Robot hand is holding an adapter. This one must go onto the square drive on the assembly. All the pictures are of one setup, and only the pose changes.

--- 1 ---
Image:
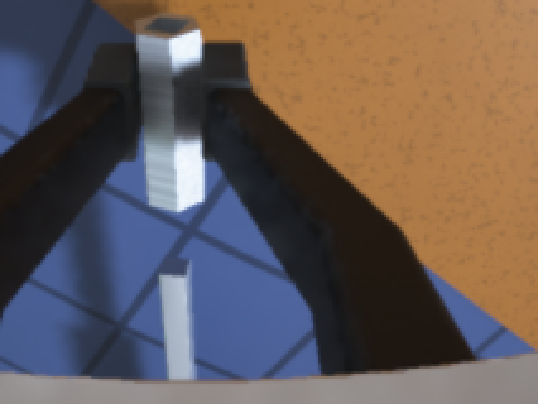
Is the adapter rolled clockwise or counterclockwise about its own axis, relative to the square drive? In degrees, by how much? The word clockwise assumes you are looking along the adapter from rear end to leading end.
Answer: Clockwise, 12.6°

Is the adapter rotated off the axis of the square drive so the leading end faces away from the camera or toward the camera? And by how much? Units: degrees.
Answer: 0.0°

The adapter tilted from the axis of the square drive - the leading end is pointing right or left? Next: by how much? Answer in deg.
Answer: 0.0°

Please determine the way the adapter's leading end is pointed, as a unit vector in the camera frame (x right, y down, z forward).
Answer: [0.00, 0.92, 0.40]

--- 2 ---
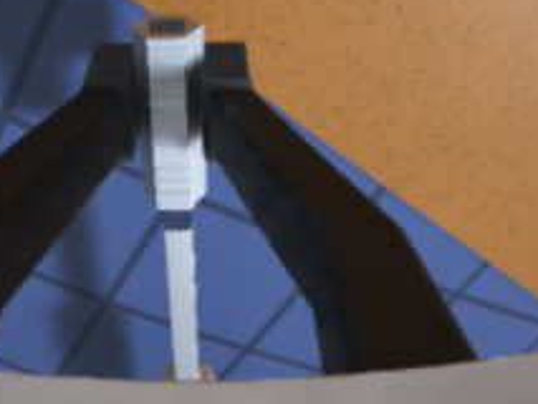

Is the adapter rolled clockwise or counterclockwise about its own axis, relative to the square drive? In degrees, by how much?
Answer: Clockwise, 0.2°

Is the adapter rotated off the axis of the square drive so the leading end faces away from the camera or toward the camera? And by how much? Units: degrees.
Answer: 0.0°

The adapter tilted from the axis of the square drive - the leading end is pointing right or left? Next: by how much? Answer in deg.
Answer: 0.0°

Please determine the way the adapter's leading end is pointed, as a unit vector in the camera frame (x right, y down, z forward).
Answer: [0.00, 0.91, 0.41]

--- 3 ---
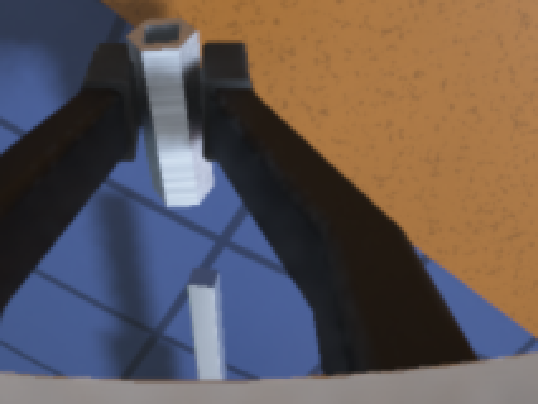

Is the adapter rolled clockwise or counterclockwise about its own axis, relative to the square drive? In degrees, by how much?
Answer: Counterclockwise, 12.6°

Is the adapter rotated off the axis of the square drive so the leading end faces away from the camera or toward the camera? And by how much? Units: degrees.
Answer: Away, 7.2°

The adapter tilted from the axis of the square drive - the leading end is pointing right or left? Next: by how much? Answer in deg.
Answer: Right, 2.1°

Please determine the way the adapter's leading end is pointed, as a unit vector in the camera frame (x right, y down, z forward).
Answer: [0.07, 0.86, 0.51]

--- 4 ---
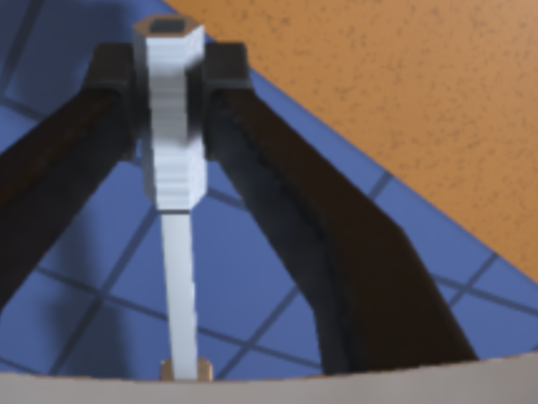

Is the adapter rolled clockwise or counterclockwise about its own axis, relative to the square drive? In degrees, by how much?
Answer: 0.0°

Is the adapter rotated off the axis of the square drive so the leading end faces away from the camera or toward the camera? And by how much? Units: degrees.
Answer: 0.0°

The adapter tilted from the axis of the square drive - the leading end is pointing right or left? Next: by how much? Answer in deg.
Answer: 0.0°

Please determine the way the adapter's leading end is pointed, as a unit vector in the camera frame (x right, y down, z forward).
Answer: [0.00, 0.92, 0.40]
